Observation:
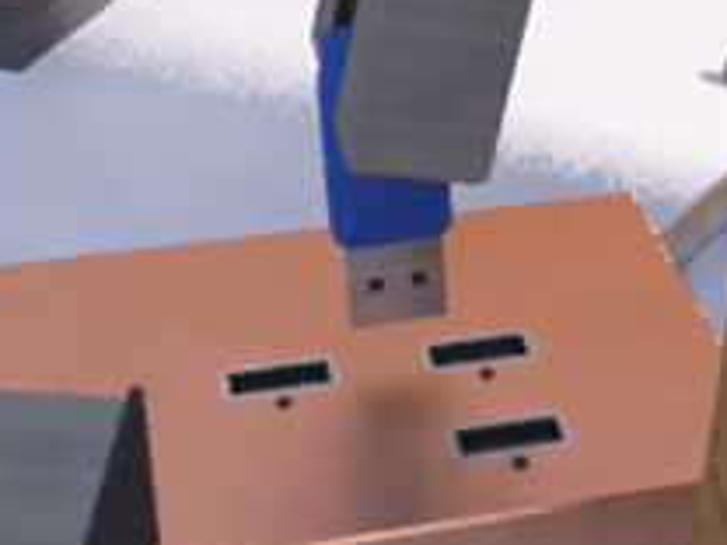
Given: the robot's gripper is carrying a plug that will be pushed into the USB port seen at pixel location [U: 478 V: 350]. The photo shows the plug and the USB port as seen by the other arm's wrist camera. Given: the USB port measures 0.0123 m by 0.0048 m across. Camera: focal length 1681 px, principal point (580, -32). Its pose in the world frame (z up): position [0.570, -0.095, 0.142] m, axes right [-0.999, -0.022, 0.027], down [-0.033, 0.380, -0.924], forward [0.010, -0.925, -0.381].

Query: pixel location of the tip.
(398, 314)
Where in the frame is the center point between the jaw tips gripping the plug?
(391, 113)
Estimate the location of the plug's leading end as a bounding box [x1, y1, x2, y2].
[347, 297, 449, 331]
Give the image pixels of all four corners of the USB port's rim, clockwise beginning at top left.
(426, 346), (521, 333), (530, 355), (433, 368)
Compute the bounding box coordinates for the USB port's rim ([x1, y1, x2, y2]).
[426, 333, 530, 368]
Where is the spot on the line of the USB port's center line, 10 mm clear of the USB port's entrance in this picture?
(478, 283)
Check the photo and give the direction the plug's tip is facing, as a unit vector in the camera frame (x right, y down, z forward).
[0.04, 0.95, 0.32]
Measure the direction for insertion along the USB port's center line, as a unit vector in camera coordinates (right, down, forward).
[-0.03, 0.92, 0.38]
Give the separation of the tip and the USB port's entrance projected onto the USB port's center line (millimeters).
6 mm
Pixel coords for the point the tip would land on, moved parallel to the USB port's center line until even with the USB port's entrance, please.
(398, 357)
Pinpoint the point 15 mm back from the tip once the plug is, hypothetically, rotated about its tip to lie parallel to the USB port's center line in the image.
(396, 208)
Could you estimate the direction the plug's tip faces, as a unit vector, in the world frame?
[-0.06, 0.06, -1.00]
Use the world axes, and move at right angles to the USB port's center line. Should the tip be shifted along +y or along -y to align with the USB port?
-y
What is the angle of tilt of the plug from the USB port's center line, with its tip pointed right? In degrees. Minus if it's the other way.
3
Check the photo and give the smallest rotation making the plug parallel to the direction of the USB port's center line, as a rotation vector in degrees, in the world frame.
[-4, -4, 0]
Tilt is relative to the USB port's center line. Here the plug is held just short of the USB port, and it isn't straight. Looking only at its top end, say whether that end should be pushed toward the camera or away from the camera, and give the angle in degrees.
Toward the camera, 4°
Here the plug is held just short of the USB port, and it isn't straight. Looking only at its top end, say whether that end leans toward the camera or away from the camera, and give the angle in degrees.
Away from the camera, 4°
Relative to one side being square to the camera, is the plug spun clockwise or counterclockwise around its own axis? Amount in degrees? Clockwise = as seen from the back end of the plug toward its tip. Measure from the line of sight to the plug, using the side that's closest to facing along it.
counterclockwise, 7 deg
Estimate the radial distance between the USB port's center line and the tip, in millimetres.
10 mm
